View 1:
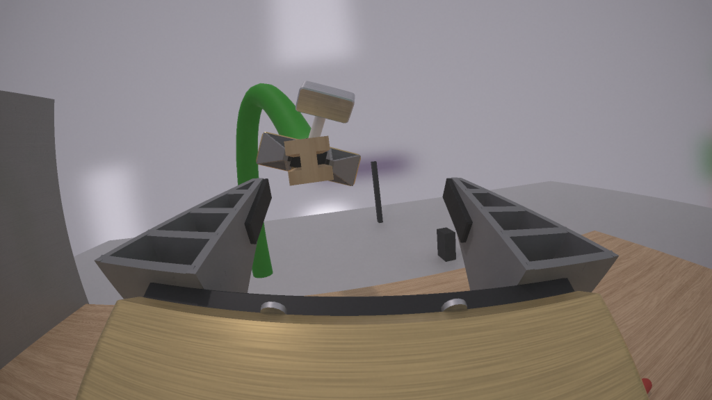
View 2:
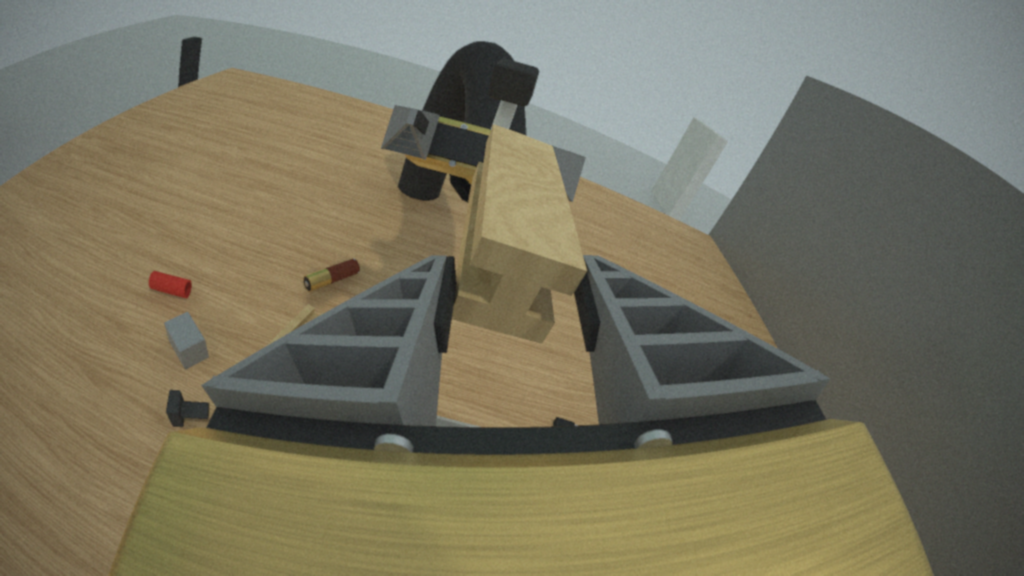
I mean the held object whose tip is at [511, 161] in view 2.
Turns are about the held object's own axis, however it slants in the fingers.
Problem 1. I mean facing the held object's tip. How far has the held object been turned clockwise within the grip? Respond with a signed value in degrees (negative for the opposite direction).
-21
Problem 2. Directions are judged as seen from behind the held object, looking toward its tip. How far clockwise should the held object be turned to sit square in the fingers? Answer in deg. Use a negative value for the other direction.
-21
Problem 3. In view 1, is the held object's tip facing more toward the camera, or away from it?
Toward
